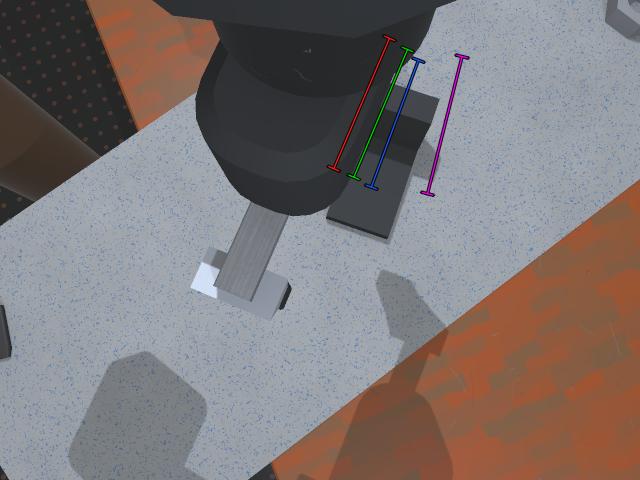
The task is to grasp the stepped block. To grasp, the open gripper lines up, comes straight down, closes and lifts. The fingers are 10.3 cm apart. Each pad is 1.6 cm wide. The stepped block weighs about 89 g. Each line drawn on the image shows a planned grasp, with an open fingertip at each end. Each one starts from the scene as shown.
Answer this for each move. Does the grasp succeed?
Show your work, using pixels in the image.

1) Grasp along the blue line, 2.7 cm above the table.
Open fingertips: [371, 187] and [418, 60]
Way in: clear.
The fingers overlap it by 4.2 cm from their tips.
Width at the pads: 1.7 cm
Once gripped, the pads press on it head-on.
Weight: about 89 g
Center of mass: [385, 145], 1.7 cm horizontally from the middle of where it's gripped
The pads can hold that.
Answer: Yes

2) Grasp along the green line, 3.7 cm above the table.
Open fingertips: [353, 177] and [407, 49]
Way in: clear.
The fingers overlap it by 3.1 cm from their tips.
Width at the pads: 1.8 cm
Once gripped, the pads press on it head-on.
Weight: about 89 g
Center of mass: [385, 145], 2.0 cm horizontally from the middle of where it's gripped
The pads can hold that.
Answer: Yes
